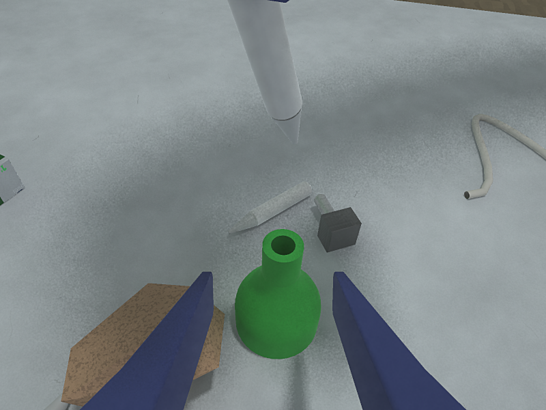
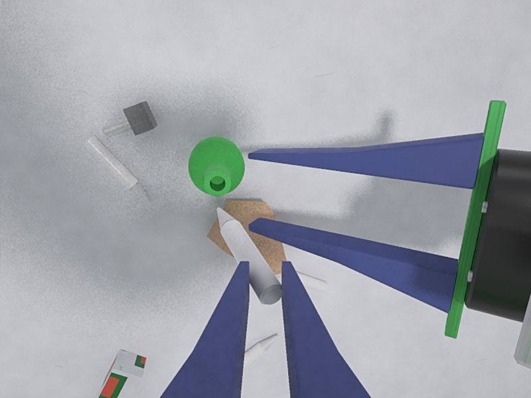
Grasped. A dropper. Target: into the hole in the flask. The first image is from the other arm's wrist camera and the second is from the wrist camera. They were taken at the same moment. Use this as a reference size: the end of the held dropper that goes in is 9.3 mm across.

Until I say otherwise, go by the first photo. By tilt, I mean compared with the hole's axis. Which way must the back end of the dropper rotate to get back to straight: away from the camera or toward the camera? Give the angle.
Away from the camera, 19°

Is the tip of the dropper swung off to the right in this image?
Yes.

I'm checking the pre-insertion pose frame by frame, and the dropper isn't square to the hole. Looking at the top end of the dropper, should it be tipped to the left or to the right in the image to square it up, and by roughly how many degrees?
To the right, about 12°

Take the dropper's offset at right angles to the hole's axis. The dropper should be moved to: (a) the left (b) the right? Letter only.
a

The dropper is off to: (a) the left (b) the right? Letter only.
b
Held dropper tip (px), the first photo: (294, 141)
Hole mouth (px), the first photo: (283, 245)
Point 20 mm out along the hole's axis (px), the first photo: (286, 211)
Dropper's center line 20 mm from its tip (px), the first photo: (282, 99)
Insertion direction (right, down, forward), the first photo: [-0.04, 0.68, 0.73]
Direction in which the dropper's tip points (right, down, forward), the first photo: [0.21, 0.42, 0.88]
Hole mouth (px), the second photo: (217, 183)
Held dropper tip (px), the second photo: (218, 208)
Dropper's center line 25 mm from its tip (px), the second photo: (236, 237)
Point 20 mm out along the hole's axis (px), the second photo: (218, 192)
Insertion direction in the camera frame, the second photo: [-0.13, -0.29, 0.95]
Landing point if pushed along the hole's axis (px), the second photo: (217, 182)
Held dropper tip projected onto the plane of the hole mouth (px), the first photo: (285, 244)

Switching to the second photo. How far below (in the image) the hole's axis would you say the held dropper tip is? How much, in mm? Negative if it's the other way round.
-0.8

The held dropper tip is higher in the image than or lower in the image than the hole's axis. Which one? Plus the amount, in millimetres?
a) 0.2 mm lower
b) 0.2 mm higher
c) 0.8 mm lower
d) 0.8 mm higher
d
